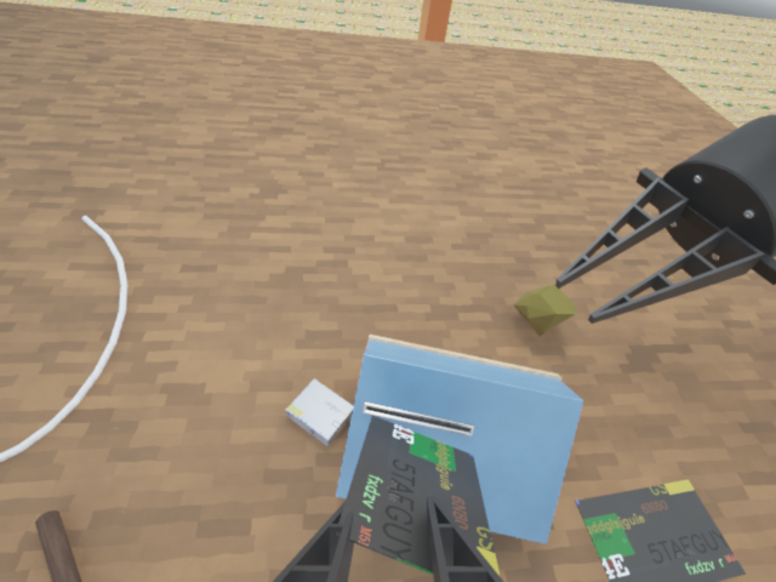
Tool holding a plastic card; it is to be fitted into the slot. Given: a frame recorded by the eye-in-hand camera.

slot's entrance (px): (418, 419)
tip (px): (422, 435)
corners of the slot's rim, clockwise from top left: (367, 406), (470, 428), (469, 433), (366, 410)
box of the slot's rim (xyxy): [366, 406, 470, 433]
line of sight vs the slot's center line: 23 degrees
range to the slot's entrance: 23.0 cm
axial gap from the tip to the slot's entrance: 10.2 mm
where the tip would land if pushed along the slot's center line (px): (421, 426)

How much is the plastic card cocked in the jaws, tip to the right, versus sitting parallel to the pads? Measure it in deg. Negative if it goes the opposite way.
4

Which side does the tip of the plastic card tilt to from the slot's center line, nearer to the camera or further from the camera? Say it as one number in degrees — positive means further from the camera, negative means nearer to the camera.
-1

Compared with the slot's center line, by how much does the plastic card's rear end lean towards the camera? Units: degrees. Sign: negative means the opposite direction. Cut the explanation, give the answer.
-1

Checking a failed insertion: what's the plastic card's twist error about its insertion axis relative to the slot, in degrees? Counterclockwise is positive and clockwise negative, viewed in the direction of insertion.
-9°

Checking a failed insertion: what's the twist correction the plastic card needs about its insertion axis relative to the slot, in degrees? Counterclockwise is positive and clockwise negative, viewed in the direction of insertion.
9°

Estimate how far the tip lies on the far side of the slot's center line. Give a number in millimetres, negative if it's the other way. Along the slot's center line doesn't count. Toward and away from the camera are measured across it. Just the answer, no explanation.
3.9

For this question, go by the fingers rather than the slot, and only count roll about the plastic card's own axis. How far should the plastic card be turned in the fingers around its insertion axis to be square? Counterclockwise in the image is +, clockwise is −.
21°

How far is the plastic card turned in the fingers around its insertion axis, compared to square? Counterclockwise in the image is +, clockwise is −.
-21°

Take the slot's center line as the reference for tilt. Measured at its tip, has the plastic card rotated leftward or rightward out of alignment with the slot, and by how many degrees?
Rightward, 2°

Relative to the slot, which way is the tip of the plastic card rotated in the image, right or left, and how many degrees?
Right, 2 degrees
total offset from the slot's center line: 4.2 mm
